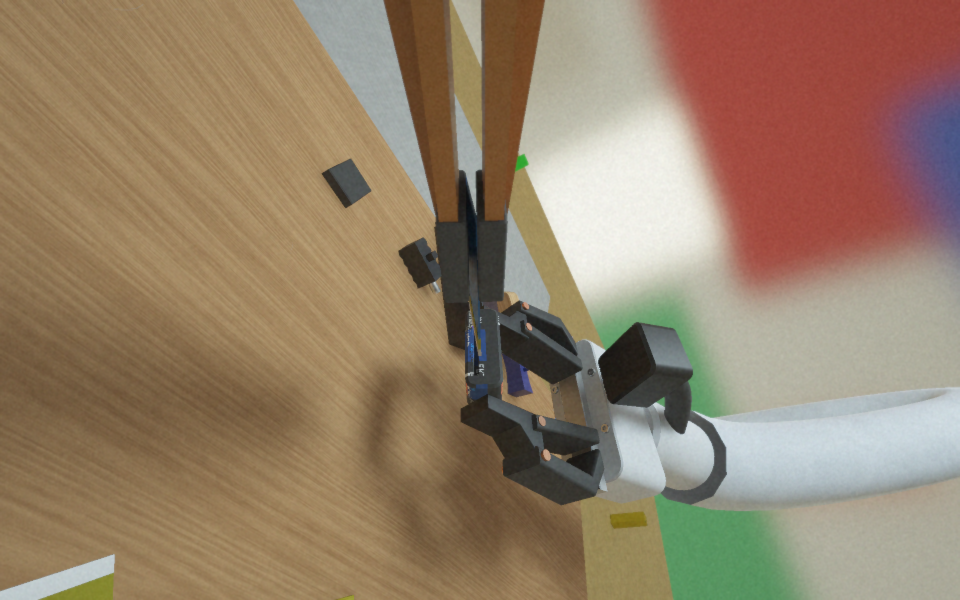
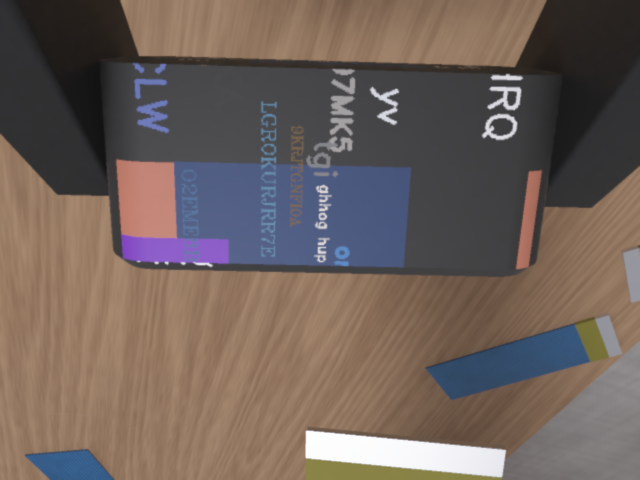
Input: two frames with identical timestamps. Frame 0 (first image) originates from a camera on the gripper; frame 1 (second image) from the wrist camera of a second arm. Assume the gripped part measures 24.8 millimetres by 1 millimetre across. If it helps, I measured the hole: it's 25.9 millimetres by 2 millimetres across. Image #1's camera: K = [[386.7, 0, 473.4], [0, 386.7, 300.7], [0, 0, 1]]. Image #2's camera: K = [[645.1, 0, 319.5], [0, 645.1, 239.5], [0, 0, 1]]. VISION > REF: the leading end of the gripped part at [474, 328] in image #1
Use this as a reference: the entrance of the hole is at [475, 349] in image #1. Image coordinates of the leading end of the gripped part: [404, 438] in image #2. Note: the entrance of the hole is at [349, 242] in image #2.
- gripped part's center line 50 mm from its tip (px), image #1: [471, 221]
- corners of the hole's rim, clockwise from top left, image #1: [473, 326], [477, 326], [478, 374], [474, 374]
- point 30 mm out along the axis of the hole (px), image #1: [474, 305]
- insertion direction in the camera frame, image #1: [0.02, 0.66, 0.75]
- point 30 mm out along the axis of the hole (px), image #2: [339, 465]
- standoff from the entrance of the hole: 25.9 mm
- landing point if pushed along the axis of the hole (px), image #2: [420, 243]
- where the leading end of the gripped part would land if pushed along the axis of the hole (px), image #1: [475, 365]
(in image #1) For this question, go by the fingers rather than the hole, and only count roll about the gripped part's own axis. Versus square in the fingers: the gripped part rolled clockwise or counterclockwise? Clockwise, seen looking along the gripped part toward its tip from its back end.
counterclockwise
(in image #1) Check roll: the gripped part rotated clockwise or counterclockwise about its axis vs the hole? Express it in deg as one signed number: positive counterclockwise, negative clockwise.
8
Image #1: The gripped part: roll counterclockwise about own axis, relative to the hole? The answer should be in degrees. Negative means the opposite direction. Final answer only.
8
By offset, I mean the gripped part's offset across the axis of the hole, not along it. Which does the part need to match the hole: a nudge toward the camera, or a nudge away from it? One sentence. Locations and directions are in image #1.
It needs a nudge away from the camera.
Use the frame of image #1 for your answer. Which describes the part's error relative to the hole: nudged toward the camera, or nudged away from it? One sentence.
It's nudged toward the camera.
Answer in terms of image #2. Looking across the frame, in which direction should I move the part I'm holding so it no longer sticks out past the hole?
To the left.
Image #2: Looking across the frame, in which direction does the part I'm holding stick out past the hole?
To the right.
